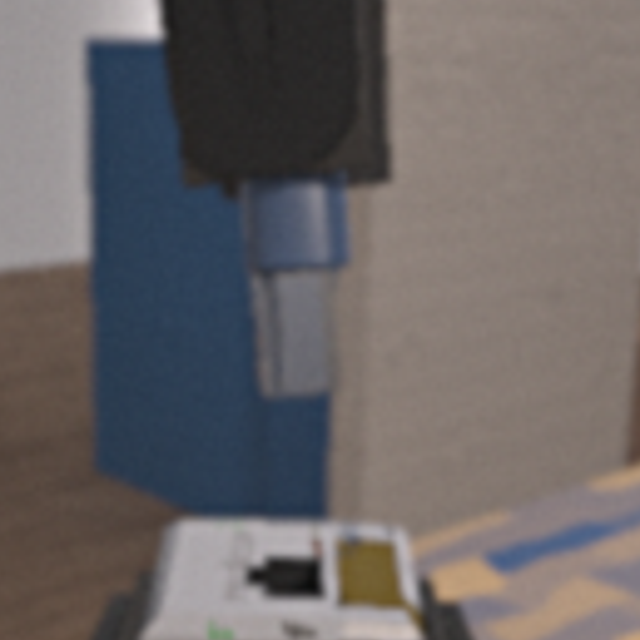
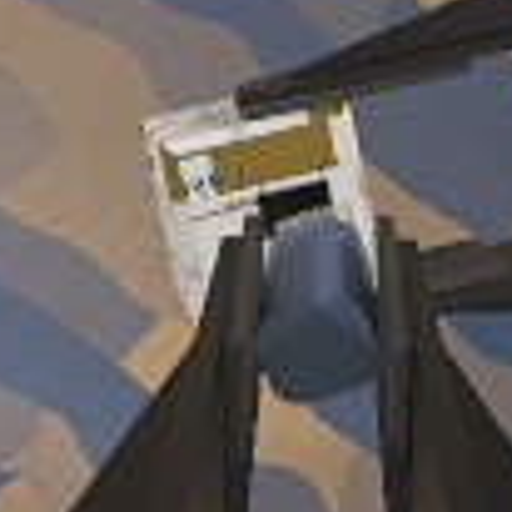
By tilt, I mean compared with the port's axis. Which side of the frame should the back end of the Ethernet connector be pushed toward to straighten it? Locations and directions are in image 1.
Right

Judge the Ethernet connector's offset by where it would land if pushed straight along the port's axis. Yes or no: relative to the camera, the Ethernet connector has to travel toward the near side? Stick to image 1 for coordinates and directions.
Yes

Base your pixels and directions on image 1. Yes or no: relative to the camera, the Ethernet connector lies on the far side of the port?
Yes

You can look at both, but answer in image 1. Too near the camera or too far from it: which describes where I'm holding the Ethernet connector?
Too far from it.

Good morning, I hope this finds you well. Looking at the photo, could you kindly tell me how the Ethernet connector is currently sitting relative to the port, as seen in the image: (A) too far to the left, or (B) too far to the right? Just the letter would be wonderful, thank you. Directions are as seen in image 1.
B

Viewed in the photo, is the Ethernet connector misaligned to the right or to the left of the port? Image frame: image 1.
Right

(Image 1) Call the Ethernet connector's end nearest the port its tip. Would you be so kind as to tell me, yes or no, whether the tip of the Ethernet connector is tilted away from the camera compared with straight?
No

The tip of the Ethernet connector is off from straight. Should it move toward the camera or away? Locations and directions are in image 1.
away
